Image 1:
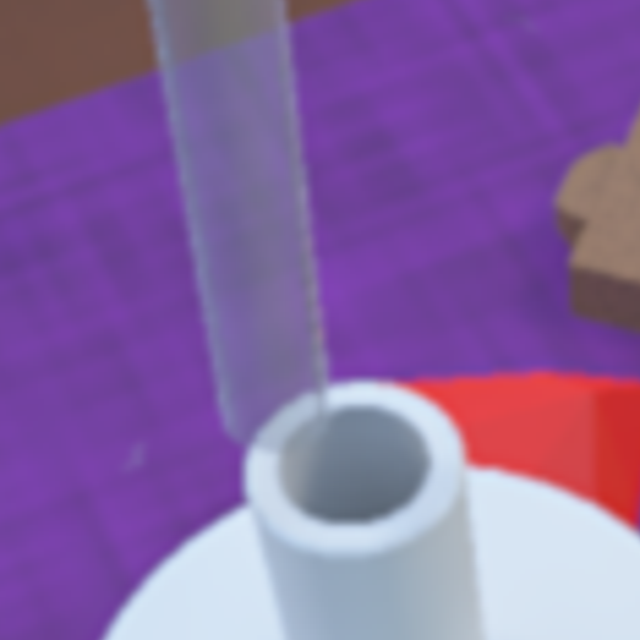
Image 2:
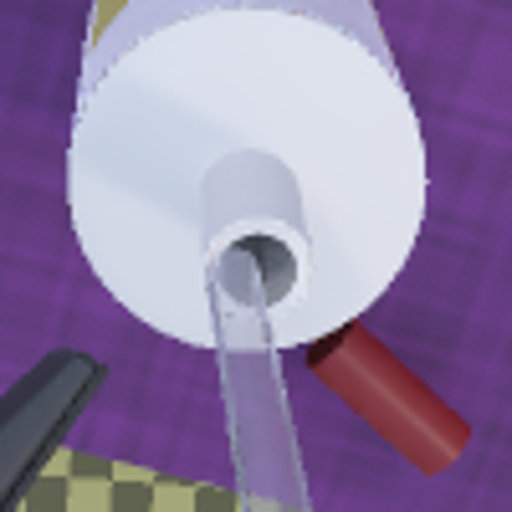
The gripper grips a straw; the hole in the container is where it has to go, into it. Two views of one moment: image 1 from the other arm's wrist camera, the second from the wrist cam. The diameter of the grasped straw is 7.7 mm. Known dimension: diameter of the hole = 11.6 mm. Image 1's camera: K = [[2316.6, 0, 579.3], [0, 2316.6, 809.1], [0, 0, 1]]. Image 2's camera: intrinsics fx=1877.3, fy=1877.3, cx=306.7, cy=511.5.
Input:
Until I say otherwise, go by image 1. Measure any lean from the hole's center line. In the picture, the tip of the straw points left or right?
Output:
left

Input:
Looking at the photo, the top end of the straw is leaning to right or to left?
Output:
right

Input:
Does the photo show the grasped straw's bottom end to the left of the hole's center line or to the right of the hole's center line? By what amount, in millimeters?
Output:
Left, 5 mm

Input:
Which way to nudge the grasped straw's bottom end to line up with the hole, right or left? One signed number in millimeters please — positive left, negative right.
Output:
-5
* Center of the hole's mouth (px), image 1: [353, 464]
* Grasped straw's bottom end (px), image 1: [276, 411]
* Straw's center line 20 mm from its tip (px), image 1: [246, 205]
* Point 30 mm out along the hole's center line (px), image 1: [297, 162]
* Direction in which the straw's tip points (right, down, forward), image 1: [-0.02, 0.52, 0.86]
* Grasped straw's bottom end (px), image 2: [232, 272]
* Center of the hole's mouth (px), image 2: [257, 271]
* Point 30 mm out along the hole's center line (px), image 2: [267, 357]
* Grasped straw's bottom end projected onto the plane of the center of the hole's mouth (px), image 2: [230, 254]
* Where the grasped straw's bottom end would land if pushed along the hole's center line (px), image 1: [290, 473]
